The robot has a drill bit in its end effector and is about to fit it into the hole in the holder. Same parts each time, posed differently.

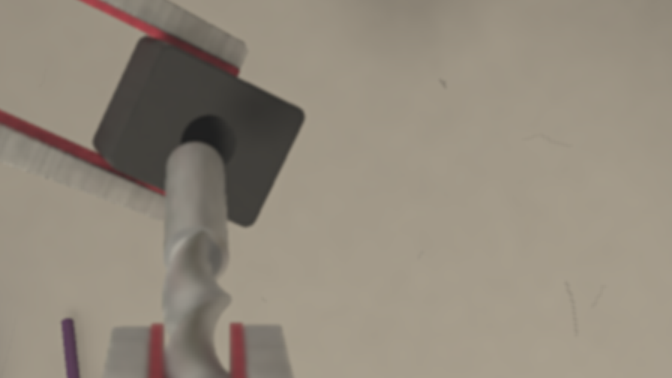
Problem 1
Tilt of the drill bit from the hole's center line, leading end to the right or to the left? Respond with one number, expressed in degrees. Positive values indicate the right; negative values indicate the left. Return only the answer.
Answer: +12
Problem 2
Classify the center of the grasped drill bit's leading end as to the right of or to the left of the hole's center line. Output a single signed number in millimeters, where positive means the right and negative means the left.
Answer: -5.7
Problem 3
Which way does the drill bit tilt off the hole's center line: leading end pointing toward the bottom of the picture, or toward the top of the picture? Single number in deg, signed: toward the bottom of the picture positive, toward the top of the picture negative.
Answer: -11
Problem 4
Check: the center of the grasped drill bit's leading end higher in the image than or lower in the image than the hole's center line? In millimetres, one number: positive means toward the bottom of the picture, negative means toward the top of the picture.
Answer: +1.0
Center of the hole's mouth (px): (208, 143)
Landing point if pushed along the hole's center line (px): (172, 151)
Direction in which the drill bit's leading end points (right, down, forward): [-0.01, -0.45, 0.89]
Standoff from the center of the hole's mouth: 16.0 mm

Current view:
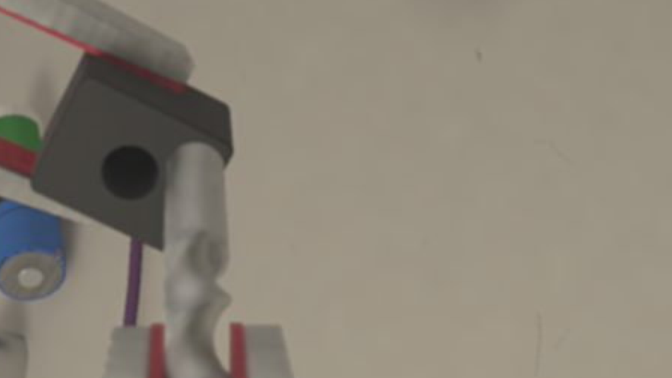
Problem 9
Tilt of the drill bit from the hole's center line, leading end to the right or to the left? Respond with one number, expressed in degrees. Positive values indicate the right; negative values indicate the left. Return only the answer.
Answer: 0
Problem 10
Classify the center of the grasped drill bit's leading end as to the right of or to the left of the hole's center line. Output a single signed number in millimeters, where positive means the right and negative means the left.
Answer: +9.6
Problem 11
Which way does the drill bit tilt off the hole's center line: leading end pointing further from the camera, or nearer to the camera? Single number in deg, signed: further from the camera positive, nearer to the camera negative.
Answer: 0
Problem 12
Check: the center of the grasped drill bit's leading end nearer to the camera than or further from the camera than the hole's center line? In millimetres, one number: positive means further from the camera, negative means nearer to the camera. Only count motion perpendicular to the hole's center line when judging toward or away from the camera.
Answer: -5.1
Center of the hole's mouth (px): (129, 172)
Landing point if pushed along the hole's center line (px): (195, 143)
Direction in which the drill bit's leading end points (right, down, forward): [-0.01, -0.45, 0.90]
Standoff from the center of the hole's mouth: 10.5 mm

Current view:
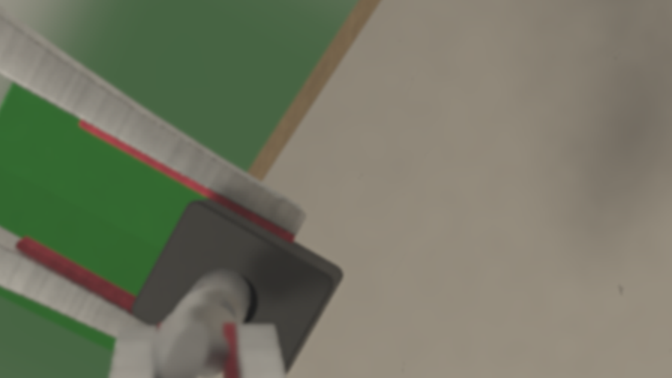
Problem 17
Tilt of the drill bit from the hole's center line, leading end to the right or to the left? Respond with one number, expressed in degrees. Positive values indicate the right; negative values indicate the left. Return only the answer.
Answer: -6
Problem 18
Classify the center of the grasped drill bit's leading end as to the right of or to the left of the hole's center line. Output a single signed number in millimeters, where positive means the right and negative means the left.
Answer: 0.0
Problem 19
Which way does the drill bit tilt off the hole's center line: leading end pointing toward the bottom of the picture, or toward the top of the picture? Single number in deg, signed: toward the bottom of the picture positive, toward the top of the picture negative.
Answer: 0
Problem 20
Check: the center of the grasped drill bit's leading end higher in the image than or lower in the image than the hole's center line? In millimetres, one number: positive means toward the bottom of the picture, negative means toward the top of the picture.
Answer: -1.4
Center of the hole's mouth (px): (229, 301)
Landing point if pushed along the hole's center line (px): (229, 292)
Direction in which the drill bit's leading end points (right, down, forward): [0.07, -0.11, 0.99]
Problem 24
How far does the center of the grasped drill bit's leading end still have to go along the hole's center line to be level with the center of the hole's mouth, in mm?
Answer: Unclear from nearly end-on: roughly 2 to 25 mm. A side view would settle it.
